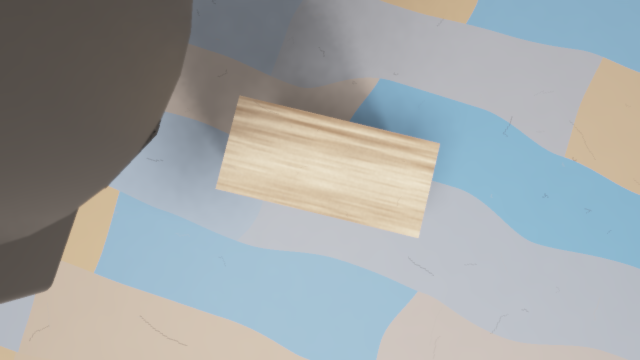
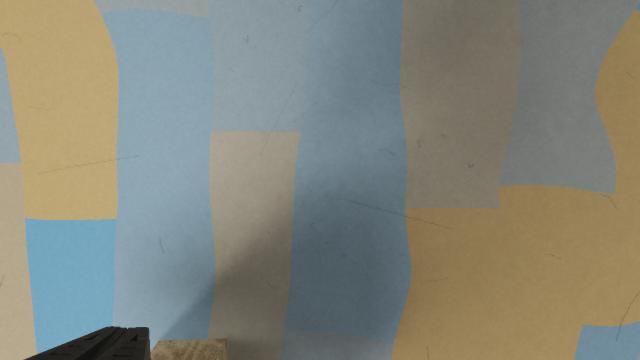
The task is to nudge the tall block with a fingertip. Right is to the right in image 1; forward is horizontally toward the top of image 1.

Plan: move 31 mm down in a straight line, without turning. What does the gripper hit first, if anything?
Nothing
